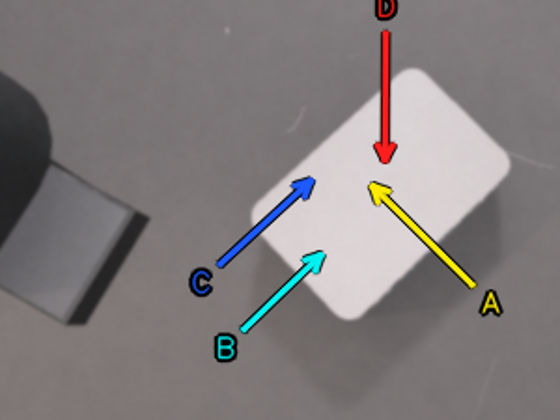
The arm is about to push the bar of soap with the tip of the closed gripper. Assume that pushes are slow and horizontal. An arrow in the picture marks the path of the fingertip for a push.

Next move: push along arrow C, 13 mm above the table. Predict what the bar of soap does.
It slides, and turns clockwise by about 15° (seen from above).
